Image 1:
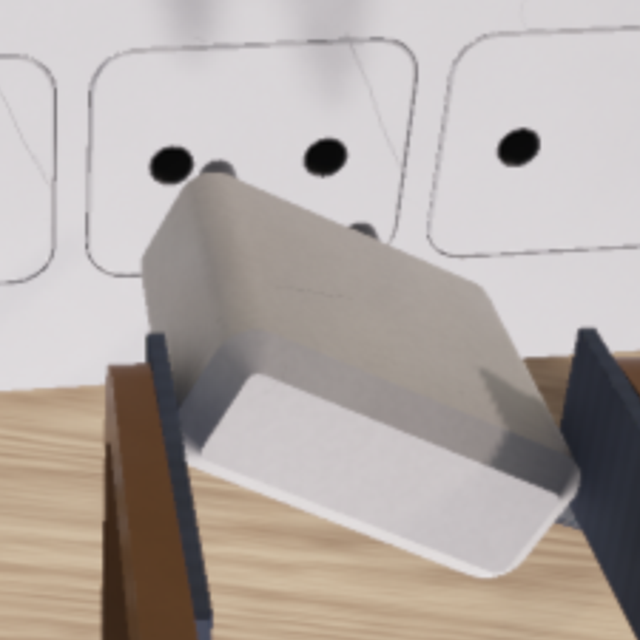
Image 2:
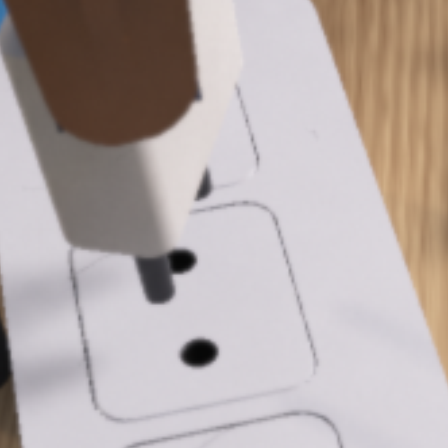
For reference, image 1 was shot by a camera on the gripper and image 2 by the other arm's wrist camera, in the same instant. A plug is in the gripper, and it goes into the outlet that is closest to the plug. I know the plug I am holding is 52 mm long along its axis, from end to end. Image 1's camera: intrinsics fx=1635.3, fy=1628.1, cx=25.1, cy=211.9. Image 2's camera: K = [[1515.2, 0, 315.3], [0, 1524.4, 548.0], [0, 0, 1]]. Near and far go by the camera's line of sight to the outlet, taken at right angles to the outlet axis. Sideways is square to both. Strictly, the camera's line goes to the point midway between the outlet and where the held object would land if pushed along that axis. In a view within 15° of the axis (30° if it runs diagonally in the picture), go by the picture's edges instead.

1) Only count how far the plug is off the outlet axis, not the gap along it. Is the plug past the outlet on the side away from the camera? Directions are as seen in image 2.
Yes
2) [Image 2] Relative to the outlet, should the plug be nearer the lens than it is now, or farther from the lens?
Nearer
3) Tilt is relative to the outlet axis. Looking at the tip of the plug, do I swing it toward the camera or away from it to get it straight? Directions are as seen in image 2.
Toward
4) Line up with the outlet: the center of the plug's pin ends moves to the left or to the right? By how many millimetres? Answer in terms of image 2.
0.4 mm left
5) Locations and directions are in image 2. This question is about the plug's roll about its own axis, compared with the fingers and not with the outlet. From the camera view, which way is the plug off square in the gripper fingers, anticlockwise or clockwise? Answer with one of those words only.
clockwise
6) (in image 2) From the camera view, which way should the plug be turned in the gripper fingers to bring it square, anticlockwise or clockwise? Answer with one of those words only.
anticlockwise
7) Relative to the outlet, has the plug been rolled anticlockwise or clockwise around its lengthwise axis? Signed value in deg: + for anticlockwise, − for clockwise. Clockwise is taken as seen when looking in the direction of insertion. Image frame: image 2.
-26
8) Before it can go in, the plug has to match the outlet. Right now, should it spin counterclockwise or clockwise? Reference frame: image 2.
counterclockwise
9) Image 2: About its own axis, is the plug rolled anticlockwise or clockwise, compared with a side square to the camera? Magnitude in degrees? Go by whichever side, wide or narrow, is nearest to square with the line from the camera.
27 degrees clockwise
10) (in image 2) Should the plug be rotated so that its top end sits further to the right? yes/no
yes
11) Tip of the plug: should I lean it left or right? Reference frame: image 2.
Left.
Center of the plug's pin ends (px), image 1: [288, 205]
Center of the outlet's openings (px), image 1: [248, 161]
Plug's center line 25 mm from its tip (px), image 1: [327, 317]
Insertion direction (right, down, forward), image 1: [-0.10, -0.51, 0.85]
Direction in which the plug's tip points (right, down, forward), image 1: [-0.02, -0.47, 0.88]
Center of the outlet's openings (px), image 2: [188, 305]
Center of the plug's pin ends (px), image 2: [179, 242]
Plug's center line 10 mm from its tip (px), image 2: [167, 191]
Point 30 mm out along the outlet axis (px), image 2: [159, 139]
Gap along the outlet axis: 10.0 mm
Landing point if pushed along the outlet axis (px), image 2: [188, 293]
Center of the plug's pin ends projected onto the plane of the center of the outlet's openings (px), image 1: [268, 163]
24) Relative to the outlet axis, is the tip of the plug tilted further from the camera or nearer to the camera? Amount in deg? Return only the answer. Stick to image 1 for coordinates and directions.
5 degrees further
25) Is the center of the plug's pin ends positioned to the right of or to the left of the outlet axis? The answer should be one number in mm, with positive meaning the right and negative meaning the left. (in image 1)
2.0
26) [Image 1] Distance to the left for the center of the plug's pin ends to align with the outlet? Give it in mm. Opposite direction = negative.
2.0
